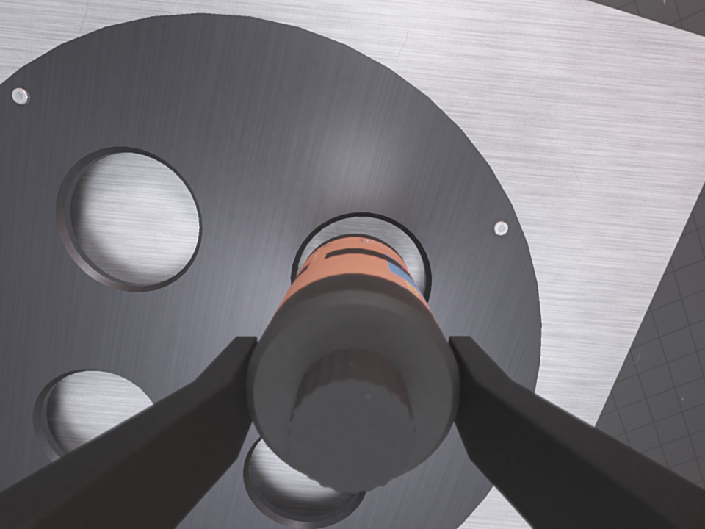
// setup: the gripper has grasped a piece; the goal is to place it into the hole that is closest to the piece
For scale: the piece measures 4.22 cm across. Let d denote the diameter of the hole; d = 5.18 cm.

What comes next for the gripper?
It's lined up and straight, so guide it straight in.
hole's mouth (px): [361, 283]
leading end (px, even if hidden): [354, 288]
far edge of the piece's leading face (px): [356, 335]
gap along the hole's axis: 7.5 mm
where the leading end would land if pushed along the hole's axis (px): [354, 282]
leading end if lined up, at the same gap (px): [361, 288]
